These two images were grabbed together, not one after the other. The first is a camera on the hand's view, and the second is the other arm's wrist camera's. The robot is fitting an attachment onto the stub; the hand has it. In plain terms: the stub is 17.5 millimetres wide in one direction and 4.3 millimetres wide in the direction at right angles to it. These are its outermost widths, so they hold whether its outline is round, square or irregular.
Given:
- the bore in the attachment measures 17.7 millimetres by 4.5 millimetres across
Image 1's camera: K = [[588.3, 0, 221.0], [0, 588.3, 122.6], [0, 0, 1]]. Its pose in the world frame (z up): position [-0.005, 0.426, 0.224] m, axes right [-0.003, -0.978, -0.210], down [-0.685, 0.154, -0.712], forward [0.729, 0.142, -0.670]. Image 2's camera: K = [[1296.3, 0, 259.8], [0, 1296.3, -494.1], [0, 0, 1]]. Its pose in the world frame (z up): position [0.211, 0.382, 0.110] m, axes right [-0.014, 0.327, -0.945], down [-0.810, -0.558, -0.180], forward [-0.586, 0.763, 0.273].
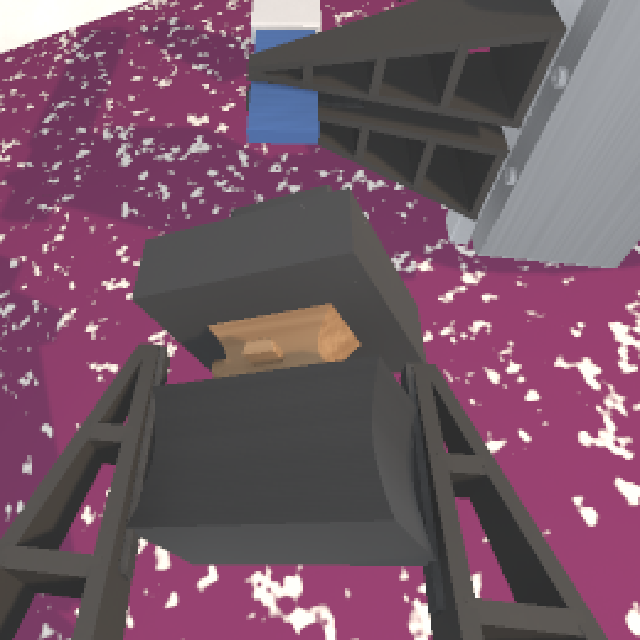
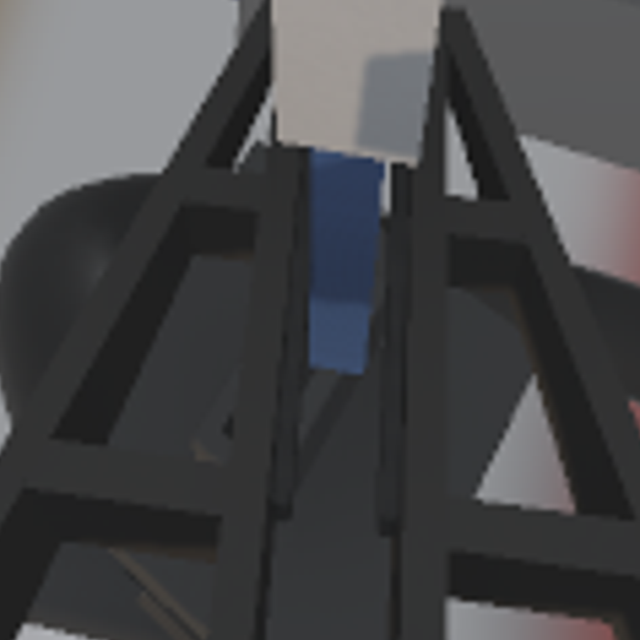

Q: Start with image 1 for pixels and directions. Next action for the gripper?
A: Roll the attachment 25.3 deg clockwise, as seen from its back end. Shift the attachment 1 mm to the left and 5 mm further from the camera. Then guide it straight on.

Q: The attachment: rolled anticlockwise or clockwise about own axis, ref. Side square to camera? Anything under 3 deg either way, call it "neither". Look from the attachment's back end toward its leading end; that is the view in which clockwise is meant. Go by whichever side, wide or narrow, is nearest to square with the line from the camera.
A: Anticlockwise

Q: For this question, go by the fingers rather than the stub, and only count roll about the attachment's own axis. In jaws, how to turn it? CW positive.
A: +25.3°
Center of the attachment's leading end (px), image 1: (287, 208)
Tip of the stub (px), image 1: (282, 137)
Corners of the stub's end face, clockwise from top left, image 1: (246, 130), (318, 132), (317, 144), (247, 142)
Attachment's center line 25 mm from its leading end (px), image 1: (284, 318)
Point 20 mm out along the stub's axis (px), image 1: (280, 200)
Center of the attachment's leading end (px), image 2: (294, 357)
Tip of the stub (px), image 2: (350, 249)
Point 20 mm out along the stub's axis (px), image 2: (345, 328)
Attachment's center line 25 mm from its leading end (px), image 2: (294, 427)
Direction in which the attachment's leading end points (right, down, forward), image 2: [-0.02, -0.74, -0.67]
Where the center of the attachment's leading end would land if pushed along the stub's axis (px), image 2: (293, 258)
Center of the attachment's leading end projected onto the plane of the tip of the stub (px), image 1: (288, 124)

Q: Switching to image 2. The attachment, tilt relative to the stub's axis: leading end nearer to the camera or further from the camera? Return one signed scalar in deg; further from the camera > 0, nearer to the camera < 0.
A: -0.3

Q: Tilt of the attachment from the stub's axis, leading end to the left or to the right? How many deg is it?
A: Right, 0.3 deg
